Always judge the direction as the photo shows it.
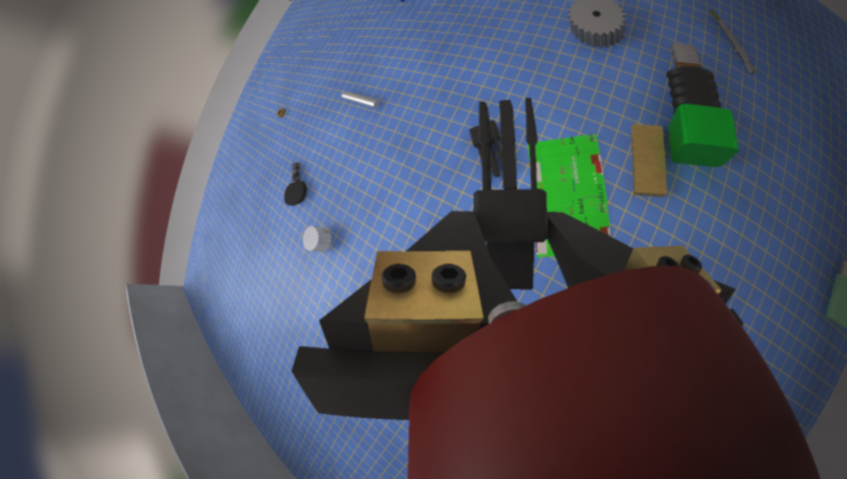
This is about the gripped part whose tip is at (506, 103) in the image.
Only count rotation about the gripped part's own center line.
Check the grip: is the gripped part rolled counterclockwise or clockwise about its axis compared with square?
Counterclockwise
